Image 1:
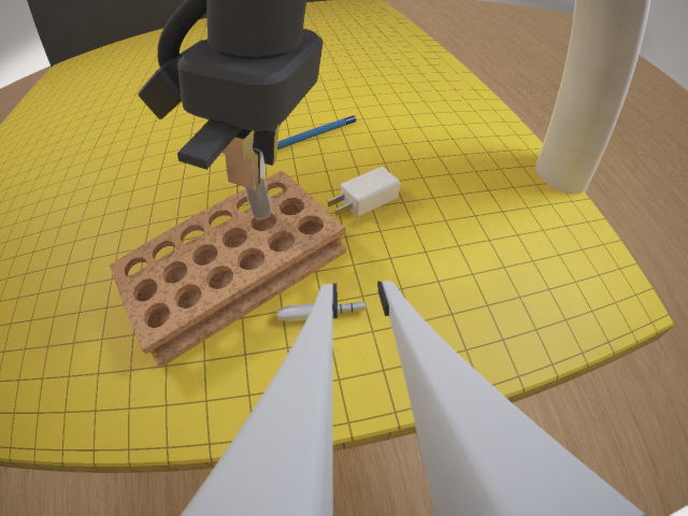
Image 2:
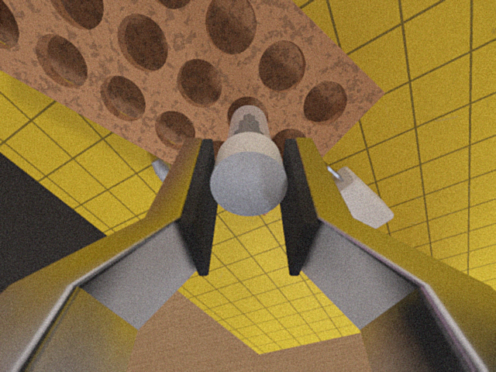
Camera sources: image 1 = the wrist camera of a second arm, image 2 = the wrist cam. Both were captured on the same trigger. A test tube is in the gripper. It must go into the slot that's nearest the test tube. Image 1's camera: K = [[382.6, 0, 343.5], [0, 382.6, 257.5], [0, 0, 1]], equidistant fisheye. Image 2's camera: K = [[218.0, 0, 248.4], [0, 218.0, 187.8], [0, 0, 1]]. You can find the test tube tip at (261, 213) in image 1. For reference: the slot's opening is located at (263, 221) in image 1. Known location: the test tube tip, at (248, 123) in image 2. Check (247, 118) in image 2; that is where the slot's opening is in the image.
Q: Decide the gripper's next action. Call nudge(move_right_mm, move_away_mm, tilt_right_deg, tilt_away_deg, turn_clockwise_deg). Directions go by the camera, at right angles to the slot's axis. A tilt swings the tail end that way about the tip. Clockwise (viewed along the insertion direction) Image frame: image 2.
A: nudge(-0.7, 0.3, 0, 0, 0)

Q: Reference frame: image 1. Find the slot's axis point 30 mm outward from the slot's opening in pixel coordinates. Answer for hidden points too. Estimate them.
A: (256, 191)

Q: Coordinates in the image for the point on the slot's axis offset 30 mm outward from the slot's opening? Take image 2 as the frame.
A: (246, 142)

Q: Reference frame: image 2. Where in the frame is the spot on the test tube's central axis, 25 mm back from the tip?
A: (248, 144)

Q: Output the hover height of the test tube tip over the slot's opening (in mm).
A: 8.1

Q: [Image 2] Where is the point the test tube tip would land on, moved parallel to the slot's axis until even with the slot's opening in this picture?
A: (249, 117)

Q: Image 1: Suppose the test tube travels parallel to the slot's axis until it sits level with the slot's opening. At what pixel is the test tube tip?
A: (263, 220)

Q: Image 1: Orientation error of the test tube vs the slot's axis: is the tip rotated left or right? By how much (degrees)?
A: 0.2° right
